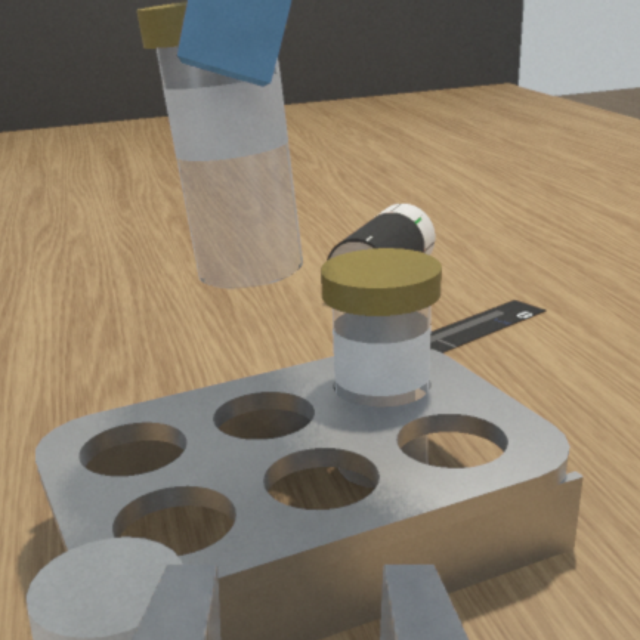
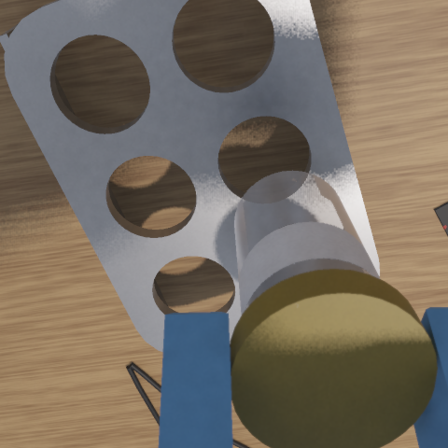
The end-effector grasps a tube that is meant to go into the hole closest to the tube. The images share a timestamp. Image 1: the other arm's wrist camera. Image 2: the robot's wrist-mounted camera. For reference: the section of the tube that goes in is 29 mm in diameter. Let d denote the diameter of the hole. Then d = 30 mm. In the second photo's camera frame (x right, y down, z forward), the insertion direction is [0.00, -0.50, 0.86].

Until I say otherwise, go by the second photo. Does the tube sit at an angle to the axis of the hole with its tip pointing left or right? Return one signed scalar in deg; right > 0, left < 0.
-2
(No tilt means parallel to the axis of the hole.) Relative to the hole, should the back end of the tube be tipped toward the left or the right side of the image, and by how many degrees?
Toward the left side, 2 degrees
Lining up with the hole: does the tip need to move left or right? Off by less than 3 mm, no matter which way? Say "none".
left
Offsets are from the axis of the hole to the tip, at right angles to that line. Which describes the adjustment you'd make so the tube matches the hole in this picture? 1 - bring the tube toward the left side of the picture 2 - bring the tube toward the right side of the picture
1
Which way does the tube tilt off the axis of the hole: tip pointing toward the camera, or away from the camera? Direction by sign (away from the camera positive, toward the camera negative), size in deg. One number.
4
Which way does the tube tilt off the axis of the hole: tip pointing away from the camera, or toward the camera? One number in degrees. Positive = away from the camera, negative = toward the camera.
4
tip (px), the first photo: [251, 272]
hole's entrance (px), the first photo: [263, 414]
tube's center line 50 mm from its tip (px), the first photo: [221, 77]
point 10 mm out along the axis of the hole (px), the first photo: [261, 383]
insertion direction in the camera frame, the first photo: [0.05, 0.87, 0.49]
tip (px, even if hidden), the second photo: [289, 221]
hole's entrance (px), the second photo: [264, 161]
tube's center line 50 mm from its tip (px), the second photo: [317, 326]
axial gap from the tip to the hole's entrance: 42.0 mm
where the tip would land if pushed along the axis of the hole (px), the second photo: [278, 161]
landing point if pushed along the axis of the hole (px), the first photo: [263, 407]
